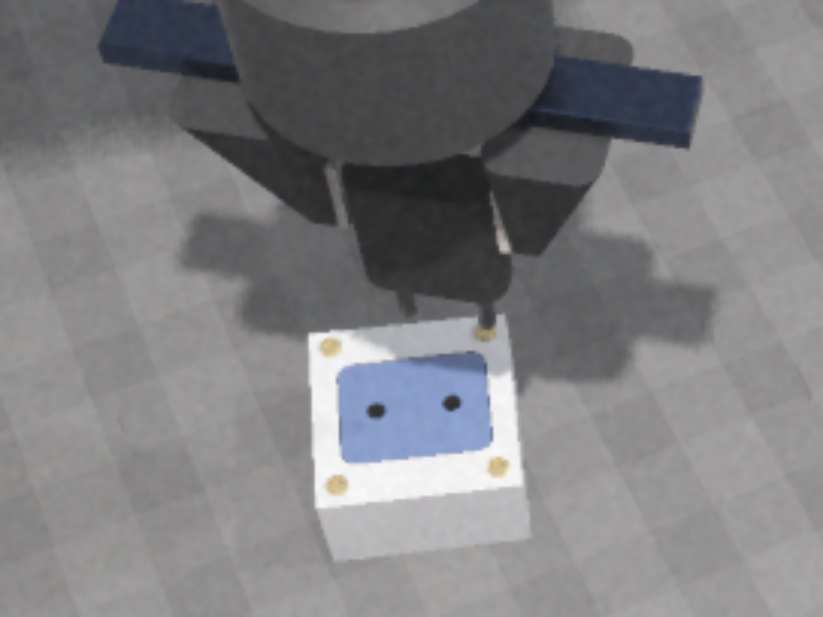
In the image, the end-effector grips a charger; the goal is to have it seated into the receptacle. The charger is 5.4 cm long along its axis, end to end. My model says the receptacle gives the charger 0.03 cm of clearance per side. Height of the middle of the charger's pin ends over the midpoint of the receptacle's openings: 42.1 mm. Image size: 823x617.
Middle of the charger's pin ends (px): [448, 316]
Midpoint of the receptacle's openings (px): [414, 406]
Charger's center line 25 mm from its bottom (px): [435, 253]
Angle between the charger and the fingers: 1 degree
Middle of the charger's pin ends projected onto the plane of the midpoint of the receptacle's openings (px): [467, 412]
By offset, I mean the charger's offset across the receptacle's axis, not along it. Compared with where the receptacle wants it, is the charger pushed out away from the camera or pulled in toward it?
Pulled in
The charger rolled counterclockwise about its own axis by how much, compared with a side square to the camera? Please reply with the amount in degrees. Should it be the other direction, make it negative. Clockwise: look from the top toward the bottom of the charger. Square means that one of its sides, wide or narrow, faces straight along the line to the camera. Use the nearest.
-23
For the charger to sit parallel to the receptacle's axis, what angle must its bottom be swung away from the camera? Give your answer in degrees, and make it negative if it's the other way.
-1
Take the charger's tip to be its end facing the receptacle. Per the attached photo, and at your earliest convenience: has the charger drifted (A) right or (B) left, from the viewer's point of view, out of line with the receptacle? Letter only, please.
A
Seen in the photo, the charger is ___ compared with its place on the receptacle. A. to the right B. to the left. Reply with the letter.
A
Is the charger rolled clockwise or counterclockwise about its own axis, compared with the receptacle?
Clockwise
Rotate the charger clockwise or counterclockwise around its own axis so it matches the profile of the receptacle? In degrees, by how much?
18 degrees counterclockwise
